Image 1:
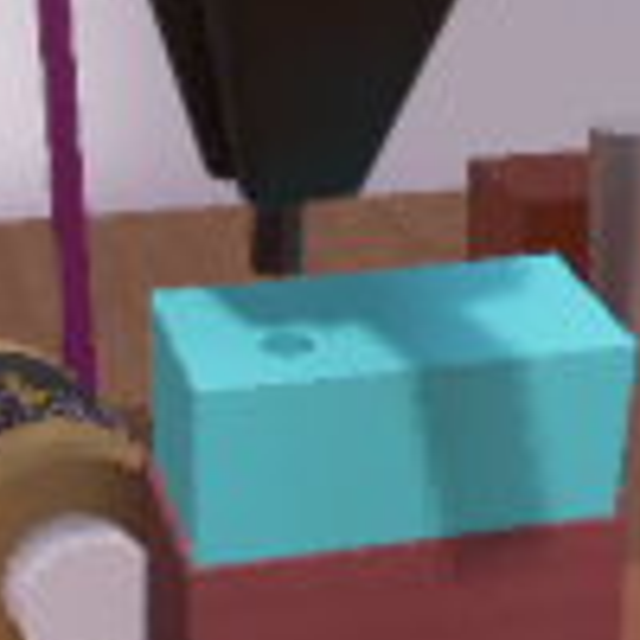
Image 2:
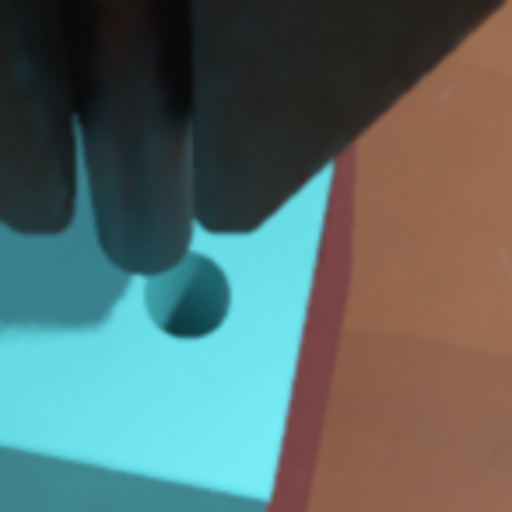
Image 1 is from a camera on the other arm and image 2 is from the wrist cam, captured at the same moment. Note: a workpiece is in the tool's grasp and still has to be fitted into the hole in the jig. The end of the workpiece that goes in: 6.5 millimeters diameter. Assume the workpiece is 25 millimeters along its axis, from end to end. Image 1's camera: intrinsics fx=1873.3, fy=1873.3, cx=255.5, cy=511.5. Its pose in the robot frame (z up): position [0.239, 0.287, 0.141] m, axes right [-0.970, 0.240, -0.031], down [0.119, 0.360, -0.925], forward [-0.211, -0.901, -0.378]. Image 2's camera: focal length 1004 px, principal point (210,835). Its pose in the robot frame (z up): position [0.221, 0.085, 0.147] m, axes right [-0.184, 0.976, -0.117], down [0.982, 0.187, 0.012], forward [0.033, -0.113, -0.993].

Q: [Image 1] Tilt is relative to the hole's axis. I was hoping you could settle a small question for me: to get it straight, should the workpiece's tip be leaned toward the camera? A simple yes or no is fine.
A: No
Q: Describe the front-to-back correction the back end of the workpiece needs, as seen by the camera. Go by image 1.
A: Leaning toward the camera
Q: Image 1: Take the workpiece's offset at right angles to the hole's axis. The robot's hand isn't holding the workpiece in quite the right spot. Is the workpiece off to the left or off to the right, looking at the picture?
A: It's off to the left.
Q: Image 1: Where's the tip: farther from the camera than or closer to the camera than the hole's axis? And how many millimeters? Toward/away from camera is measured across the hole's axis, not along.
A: Farther, 3 mm
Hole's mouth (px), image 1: (286,344)
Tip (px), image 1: (275,267)
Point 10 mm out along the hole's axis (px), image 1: (288,272)
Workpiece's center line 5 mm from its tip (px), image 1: (277,229)
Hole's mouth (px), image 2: (187,295)
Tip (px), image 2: (145,227)
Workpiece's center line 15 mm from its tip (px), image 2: (129,50)
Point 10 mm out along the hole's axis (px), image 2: (192,220)
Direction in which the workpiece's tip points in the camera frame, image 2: [-0.01, 0.00, 1.00]
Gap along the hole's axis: 9 mm
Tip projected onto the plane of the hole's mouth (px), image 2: (146,297)
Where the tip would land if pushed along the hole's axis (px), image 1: (274,334)
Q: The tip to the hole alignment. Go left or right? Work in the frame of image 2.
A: Right
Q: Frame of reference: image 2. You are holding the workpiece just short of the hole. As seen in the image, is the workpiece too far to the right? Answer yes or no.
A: No
